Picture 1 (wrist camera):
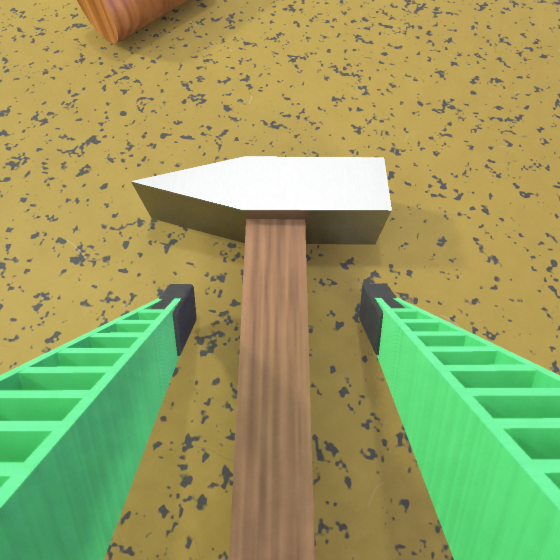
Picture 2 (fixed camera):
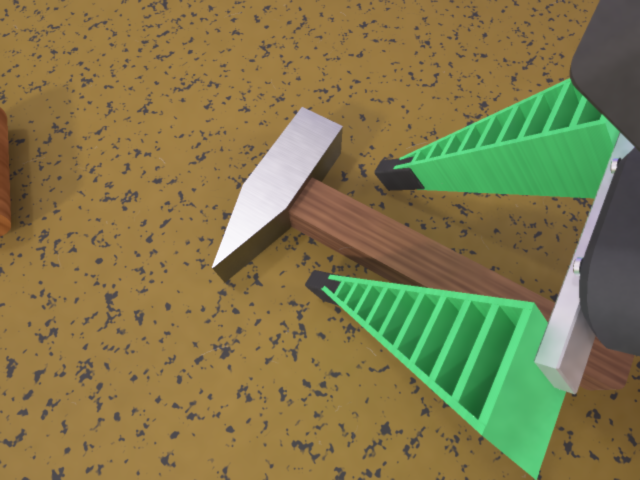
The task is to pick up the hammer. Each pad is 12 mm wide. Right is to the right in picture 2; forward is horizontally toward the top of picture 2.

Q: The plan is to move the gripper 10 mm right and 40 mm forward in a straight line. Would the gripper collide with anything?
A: Yes.
